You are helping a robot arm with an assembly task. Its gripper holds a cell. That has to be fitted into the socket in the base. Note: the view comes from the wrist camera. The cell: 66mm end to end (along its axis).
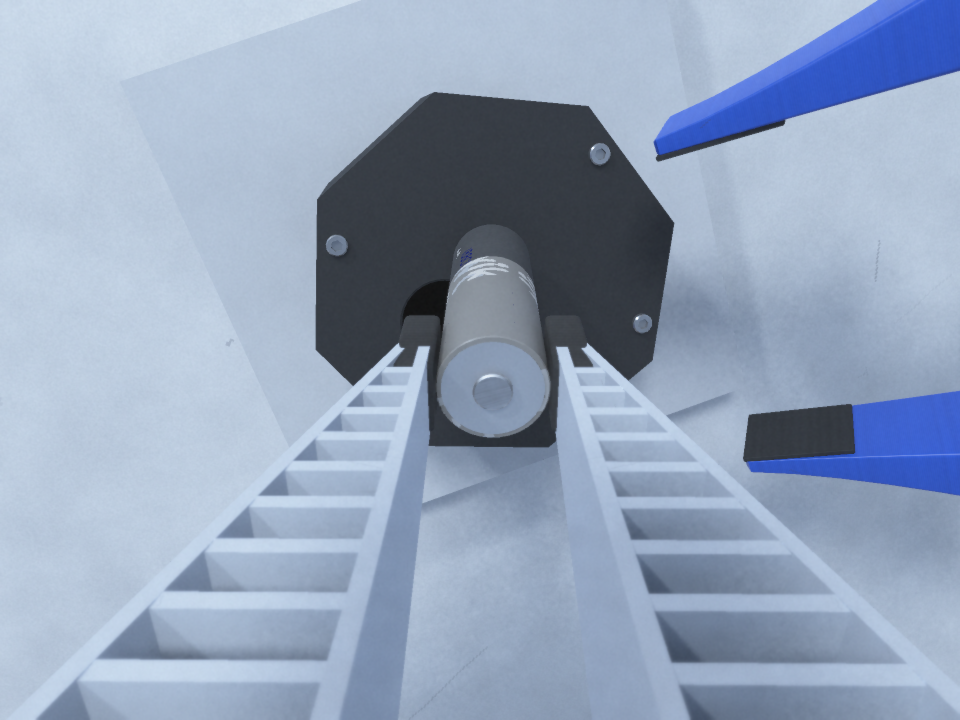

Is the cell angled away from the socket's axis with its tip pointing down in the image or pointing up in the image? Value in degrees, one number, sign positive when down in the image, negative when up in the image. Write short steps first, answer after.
Tip at (491, 261)
50 mm back along its center line: (492, 349)
If it were straight, that would be at (536, 314)
The difference has a component of 35.4 px down in the image
At about 5.49 px/mm, that's 35.4 / 5.49 = 6.4 mm
Its rear end leans asin(6.4 / 50) = 7° that way, so its tip points up in the image
So: -7
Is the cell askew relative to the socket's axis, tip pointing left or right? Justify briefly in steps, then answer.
Tip at (491, 261)
50 mm back along its center line: (492, 349)
If it were straight, that would be at (536, 314)
The difference has a component of 42.4 px left
At about 5.61 px/mm, that's 42.4 / 5.61 = 7.6 mm
Its rear end leans asin(7.6 / 50) = 9° that way, so its tip points right
So: right
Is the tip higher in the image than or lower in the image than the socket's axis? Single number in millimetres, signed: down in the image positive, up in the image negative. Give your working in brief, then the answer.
Tip at (491, 261), socket at (444, 322)
Gap along the axis ≈ 6.3 mm
Pushed straight in, it lands at (487, 256)
Its miss has a component of 63.9 px up in the image
Scale that way ≈ 3.93 px/mm
Offset = 63.9 / 3.93 = 16.3 mm
So: -16.3
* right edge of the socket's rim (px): (485, 320)
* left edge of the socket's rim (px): (402, 323)
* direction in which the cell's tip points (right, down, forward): [0.01, -0.43, 0.90]
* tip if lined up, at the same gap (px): (446, 328)
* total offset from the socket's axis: 19.6 mm
